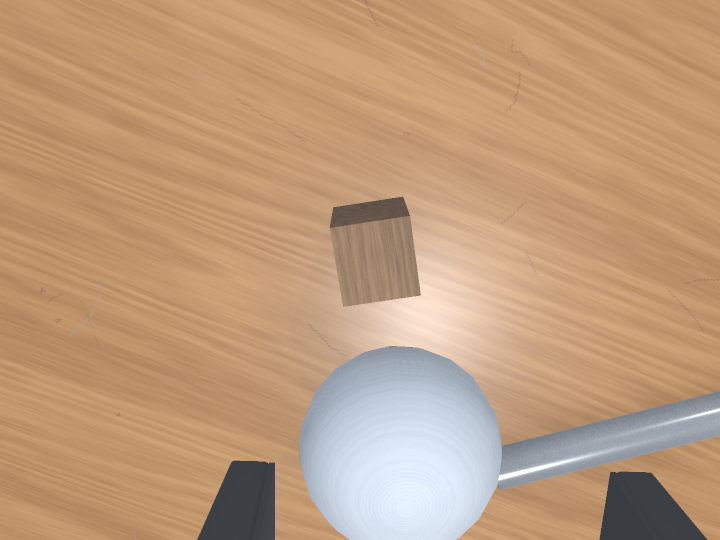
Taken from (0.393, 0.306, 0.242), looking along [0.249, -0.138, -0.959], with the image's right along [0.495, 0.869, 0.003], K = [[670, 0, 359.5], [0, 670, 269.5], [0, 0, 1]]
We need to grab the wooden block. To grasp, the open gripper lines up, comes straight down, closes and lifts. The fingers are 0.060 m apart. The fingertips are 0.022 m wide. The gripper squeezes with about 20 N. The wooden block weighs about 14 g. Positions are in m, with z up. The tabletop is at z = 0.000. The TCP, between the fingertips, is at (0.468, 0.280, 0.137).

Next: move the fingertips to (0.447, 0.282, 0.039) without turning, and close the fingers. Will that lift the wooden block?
No

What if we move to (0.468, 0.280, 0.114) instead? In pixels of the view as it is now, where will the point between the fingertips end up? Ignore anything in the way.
(426, 450)

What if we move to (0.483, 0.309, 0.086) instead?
(542, 383)

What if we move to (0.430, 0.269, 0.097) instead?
(296, 303)

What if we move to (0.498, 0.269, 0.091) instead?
(433, 504)

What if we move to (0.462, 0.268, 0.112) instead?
(363, 445)
